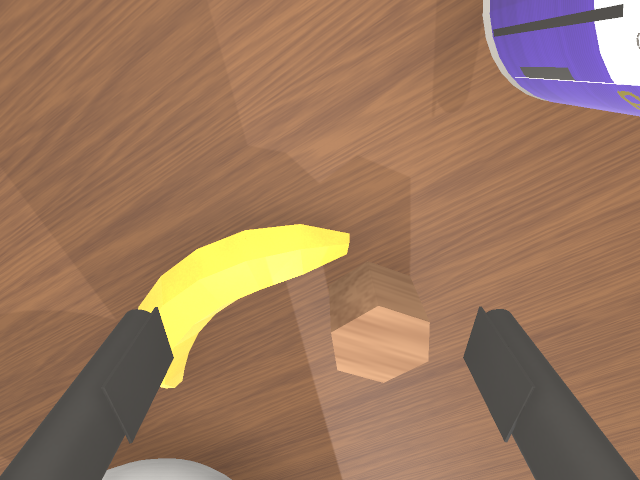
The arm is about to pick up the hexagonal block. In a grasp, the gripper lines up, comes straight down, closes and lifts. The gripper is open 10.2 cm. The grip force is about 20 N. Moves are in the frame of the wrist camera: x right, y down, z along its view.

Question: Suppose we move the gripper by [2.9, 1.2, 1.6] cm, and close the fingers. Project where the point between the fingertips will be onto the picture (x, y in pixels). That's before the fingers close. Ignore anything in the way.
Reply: [395, 353]

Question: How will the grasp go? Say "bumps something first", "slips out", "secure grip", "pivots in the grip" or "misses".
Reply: misses
